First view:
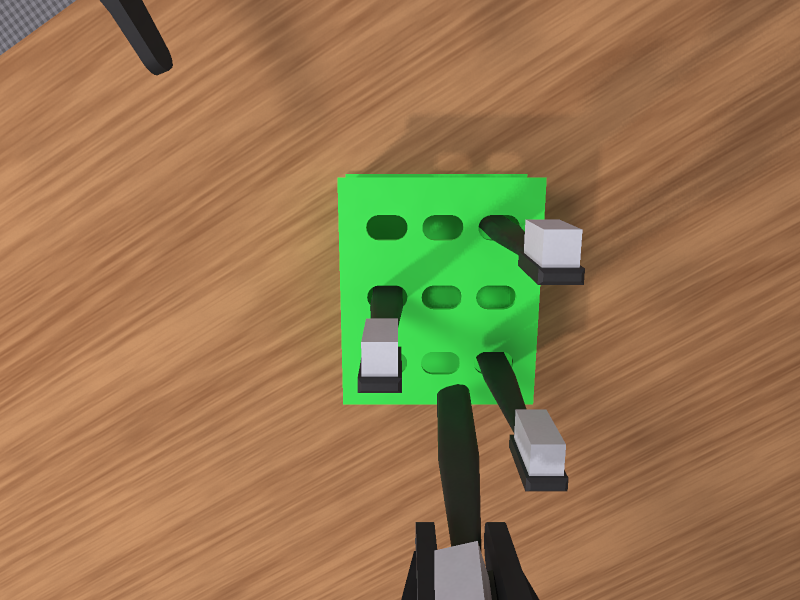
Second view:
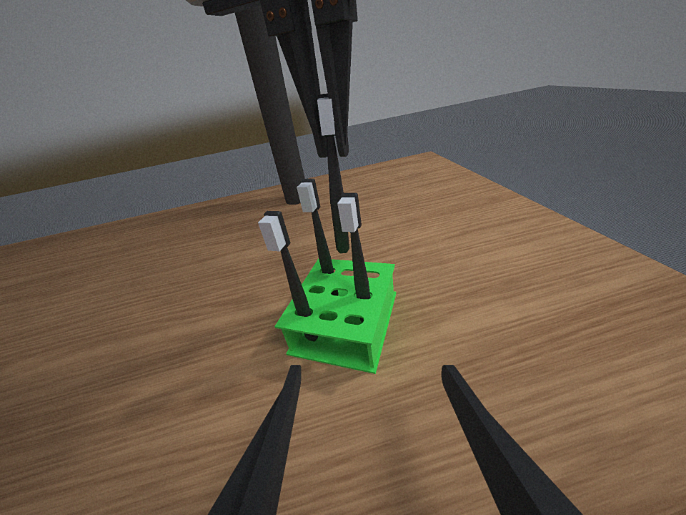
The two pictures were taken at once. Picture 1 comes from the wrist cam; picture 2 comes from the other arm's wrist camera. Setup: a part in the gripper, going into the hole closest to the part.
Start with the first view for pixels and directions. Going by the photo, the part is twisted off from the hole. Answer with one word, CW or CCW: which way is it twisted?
CCW

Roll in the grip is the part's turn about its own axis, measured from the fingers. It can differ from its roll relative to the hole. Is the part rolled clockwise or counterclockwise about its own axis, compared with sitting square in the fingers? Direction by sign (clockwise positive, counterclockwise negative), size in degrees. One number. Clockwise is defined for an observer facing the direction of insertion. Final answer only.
-16.7

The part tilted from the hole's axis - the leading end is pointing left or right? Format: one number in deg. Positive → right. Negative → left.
+3.0

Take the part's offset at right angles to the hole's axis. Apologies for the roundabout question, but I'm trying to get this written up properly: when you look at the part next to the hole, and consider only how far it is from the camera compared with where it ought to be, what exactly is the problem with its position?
It's too far from the camera

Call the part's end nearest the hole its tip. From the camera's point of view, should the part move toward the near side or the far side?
Toward the near side.

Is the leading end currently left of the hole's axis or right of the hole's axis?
right

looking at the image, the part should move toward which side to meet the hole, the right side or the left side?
the left side

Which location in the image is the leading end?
(452, 389)

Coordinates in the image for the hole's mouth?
(440, 363)

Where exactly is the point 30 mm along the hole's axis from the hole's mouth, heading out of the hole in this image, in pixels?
(446, 392)

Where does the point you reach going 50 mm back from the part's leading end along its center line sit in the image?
(458, 458)

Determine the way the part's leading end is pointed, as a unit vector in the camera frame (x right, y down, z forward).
[0.05, -0.25, 0.97]

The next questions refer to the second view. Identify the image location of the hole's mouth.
(348, 272)

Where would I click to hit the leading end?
(343, 252)

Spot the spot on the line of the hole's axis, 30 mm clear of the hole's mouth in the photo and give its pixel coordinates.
(344, 245)

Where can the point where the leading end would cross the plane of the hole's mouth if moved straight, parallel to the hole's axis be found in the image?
(346, 270)

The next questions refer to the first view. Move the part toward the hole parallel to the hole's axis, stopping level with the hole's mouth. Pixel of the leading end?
(448, 369)
